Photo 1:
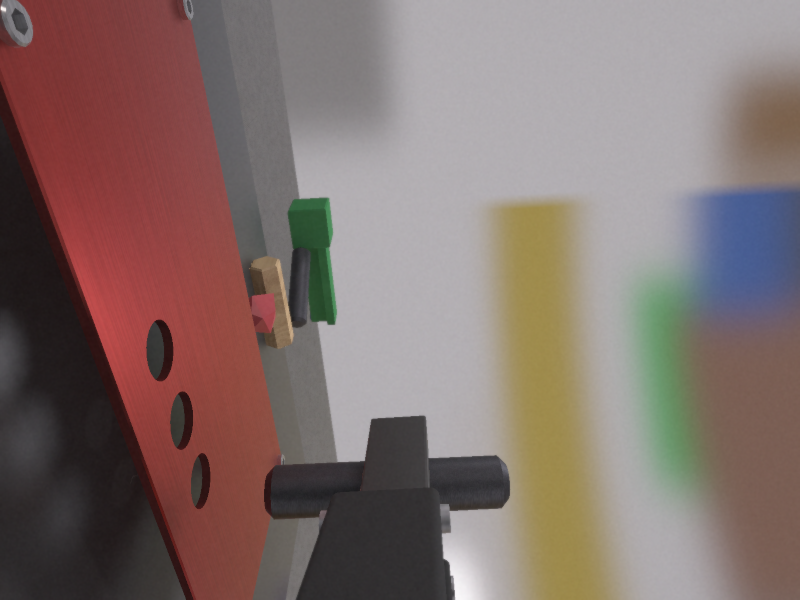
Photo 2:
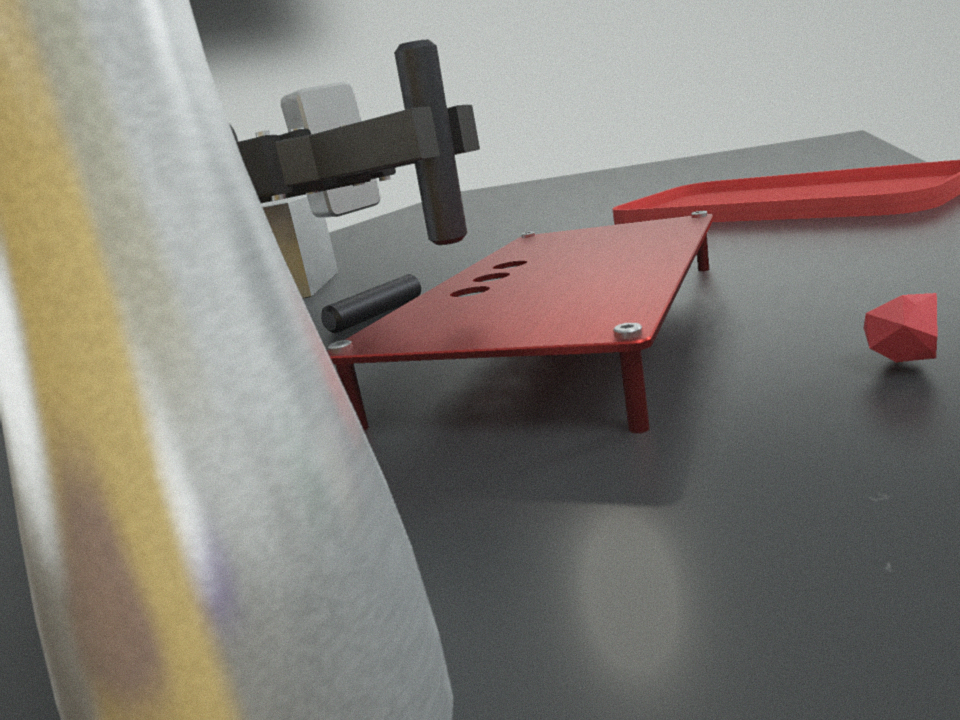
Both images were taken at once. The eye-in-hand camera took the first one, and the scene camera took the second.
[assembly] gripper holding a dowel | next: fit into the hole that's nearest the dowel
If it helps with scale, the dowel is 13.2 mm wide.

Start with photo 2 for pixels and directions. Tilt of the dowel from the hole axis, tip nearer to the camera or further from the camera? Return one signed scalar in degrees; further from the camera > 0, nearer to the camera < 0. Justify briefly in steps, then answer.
If it were straight, the dowel would be seen about 83° from end-on
It's seen about 79° from end-on
Its back end leans 83 - 79 = 4° nearer to the camera, so its tip points further from the camera
Final answer: +4
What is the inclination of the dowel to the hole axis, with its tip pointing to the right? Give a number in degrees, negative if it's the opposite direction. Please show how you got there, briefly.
Tip at [448, 241]
50 mm back along its center line: [421, 81]
If it were straight, that would be at [419, 82]
The difference has a component of 2.2 px to the right
At about 3.23 px/mm, that's 2.2 / 3.23 = 0.7 mm
Its back end leans asin(0.7 / 50) = 1° that way, so its tip points to the left
Final answer: -1
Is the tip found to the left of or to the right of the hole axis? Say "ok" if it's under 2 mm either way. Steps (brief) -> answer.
Tip at [448, 241], hole at [469, 291]
Gap along the axis ≈ 17.7 mm
Pushed straight in, it lands at [458, 293]
Its miss has a component of 11.5 px to the left
Scale that way ≈ 2.94 px/mm
Offset = 11.5 / 2.94 = 3.9 mm
Final answer: Left
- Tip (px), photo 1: [267, 492]
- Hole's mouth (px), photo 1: [201, 480]
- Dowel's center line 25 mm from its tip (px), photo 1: [365, 487]
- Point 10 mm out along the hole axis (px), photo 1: [239, 478]
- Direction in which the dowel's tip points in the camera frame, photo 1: [-1.00, 0.03, -0.05]
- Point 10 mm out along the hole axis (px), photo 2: [464, 262]
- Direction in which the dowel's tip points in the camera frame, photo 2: [0.15, 0.92, 0.35]
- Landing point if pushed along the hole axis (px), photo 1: [198, 495]
